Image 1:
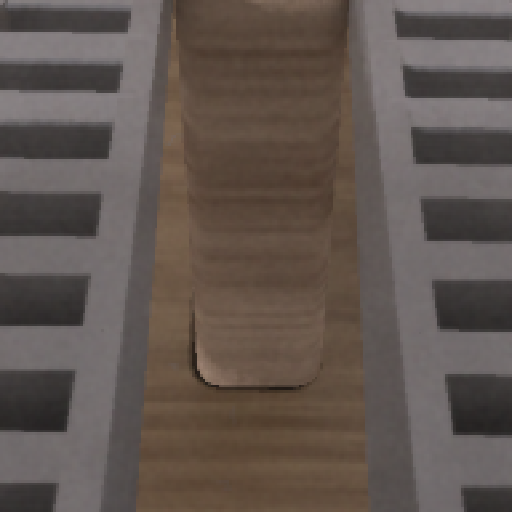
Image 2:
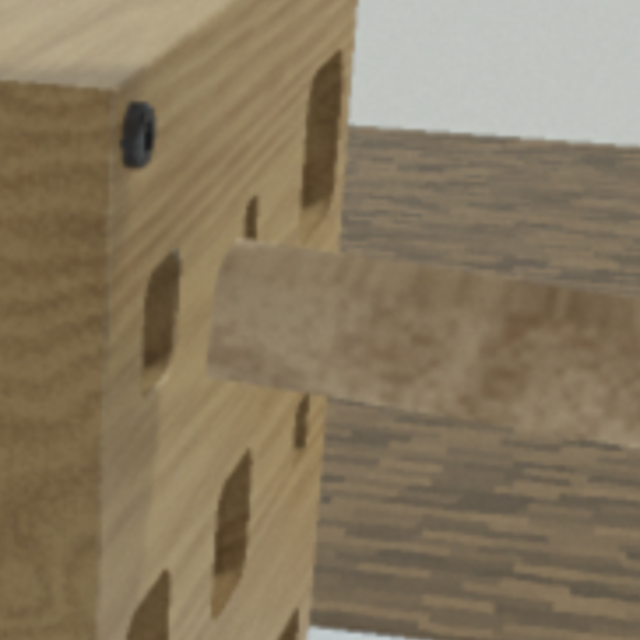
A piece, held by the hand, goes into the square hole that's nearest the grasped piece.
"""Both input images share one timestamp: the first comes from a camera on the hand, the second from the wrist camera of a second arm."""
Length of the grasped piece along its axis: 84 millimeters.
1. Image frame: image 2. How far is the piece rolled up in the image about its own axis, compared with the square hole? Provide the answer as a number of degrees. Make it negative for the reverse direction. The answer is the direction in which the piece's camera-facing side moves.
0
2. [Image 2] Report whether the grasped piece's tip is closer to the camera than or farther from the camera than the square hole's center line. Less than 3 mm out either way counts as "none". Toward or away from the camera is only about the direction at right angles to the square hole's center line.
none
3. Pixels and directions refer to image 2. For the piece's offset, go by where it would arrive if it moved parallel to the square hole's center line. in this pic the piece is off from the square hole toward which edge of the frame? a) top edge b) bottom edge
a
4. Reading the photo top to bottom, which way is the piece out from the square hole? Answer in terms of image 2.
Toward the top
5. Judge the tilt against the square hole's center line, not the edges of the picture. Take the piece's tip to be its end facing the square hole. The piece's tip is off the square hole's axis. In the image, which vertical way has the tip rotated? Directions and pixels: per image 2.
Up
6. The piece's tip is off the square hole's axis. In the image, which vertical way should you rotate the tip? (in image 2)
Down
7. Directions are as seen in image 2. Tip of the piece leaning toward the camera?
Yes
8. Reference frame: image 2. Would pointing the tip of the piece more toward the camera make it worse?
Yes
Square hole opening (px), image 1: [255, 319]
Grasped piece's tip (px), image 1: [259, 320]
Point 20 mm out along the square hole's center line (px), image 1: [266, 234]
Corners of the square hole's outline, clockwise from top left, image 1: [197, 255], [315, 258], [318, 388], [190, 386]
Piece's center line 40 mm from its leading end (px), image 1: [261, 85]
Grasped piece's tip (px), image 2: [222, 307]
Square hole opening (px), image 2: [161, 325]
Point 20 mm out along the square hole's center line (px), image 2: [346, 346]
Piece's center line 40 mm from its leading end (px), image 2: [606, 368]
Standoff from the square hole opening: 6.6 mm
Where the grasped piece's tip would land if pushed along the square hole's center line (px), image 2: [161, 300]
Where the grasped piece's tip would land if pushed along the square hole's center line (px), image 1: [255, 346]
